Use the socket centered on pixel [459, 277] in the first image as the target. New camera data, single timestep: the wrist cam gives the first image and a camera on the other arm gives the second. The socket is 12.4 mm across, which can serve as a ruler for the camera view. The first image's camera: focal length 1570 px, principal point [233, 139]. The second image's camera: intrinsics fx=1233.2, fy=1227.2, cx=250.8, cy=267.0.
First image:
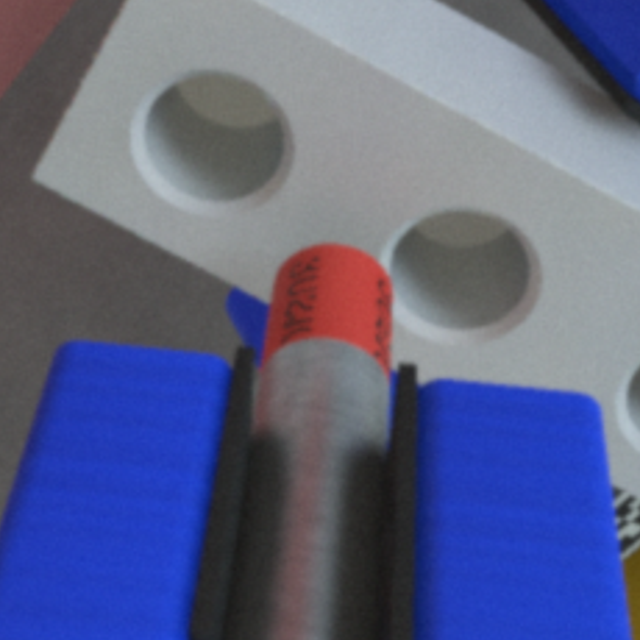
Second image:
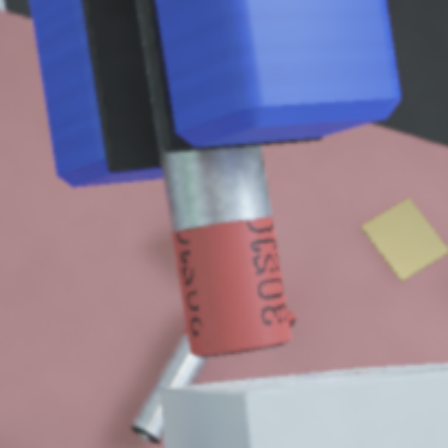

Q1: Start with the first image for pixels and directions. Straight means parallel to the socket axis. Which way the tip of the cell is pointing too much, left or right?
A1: It points too much to the left.
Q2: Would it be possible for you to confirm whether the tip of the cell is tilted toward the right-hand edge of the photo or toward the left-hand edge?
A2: It is tilted toward the left-hand edge.
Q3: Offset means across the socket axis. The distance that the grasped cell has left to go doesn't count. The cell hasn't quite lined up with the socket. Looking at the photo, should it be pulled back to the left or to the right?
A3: It should be pulled back to the right.
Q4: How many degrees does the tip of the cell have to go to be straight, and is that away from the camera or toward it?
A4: 5°, away from the camera
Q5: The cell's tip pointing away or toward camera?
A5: toward
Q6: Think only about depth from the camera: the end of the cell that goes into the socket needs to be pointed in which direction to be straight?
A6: Away from the camera
